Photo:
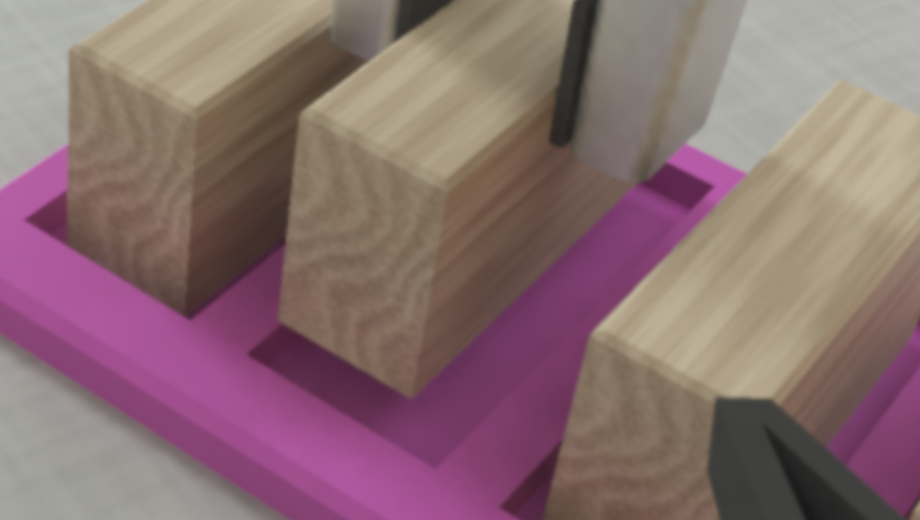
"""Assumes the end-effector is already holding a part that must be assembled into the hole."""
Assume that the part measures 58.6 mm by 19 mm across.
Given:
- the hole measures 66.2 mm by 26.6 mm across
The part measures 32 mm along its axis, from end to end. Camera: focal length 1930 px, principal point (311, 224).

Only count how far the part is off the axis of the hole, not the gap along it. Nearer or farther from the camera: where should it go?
nearer

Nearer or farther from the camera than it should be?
farther

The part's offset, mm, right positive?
-2.4 mm

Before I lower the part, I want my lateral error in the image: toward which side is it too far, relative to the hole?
The left.

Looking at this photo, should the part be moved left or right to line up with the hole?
It should be moved right.
